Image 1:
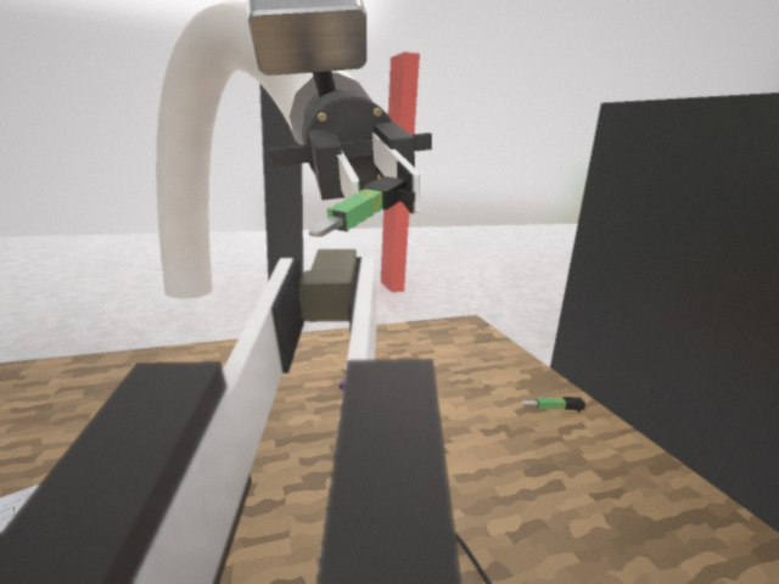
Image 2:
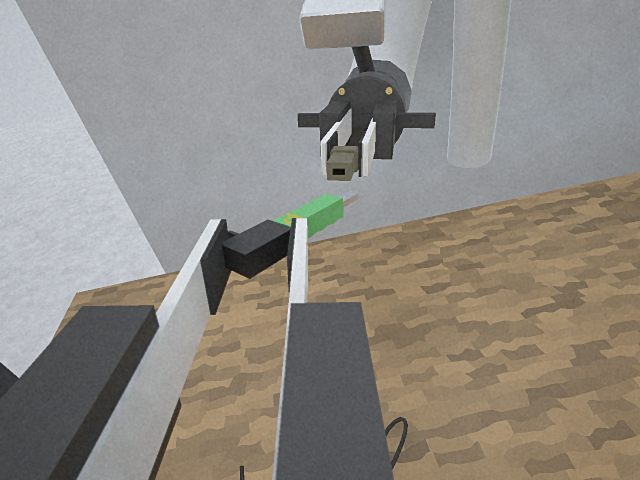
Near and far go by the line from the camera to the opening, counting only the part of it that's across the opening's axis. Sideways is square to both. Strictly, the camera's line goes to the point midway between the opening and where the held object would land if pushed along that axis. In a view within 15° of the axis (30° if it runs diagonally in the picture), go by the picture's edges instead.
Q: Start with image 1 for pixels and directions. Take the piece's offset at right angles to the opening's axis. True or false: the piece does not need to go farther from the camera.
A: True

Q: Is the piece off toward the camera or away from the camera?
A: away from the camera

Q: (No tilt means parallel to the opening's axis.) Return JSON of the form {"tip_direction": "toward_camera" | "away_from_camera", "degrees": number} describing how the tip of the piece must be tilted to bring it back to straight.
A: {"tip_direction": "toward_camera", "degrees": 11}

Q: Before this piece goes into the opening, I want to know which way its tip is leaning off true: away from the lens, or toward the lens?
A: Away from the lens

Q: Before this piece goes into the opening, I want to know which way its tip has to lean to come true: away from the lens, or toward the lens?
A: Toward the lens

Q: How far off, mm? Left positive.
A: 10 mm

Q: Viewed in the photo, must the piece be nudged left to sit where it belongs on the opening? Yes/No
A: No

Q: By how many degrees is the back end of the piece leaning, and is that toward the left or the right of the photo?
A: 25°, toward the right.

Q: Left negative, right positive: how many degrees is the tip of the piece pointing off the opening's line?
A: -25°

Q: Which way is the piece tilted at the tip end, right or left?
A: Left
